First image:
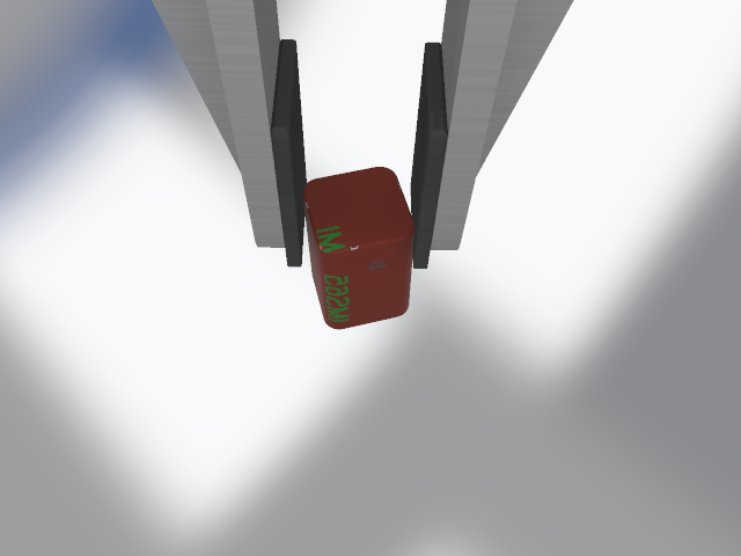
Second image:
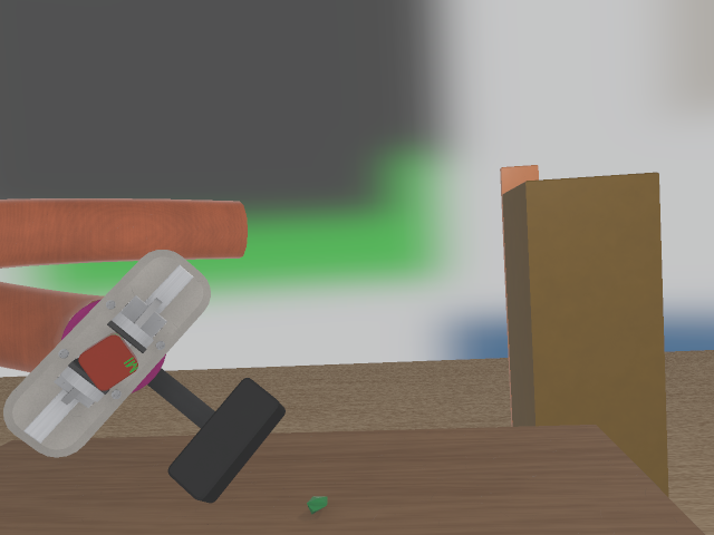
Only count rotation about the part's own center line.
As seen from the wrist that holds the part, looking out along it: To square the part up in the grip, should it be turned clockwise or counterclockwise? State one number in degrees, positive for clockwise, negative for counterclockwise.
15
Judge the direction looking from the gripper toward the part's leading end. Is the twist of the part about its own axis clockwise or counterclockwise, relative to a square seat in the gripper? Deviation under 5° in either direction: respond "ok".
counterclockwise
